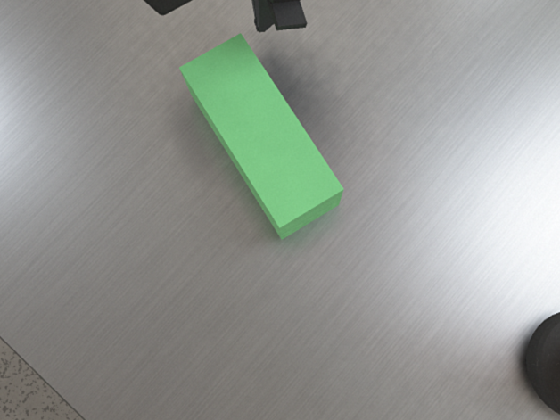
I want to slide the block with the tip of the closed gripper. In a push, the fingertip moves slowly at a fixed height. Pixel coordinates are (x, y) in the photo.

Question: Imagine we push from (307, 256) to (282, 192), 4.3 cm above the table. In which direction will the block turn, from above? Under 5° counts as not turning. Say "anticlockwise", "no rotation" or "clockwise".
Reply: no rotation
